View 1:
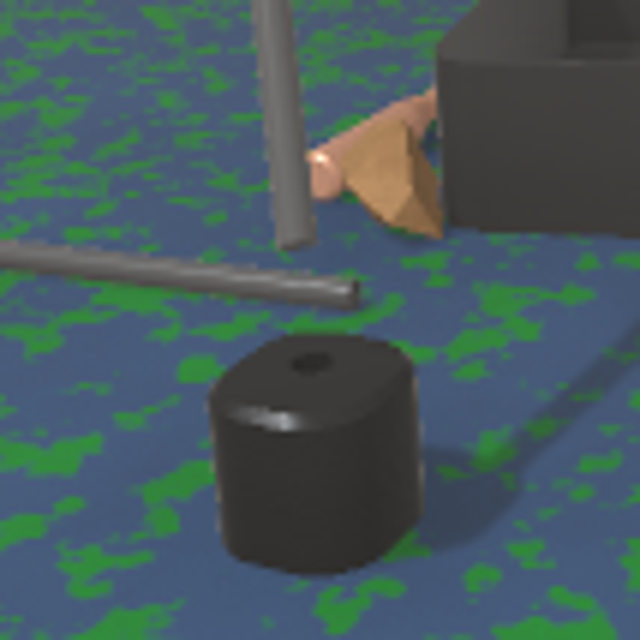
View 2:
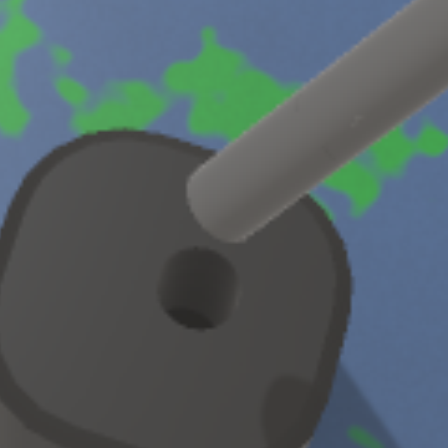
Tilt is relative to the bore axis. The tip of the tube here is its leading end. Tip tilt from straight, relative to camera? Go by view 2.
22° toward the camera.
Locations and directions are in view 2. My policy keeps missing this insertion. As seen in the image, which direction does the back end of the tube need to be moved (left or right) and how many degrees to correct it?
Left, 27 degrees
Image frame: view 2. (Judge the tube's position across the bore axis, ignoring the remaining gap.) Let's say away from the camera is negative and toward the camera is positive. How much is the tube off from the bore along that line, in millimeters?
-0.6 mm
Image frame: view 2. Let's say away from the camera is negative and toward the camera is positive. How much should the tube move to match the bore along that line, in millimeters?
+0.6 mm
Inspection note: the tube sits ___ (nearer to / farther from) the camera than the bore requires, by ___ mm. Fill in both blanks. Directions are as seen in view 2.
Farther from, 0.6 mm
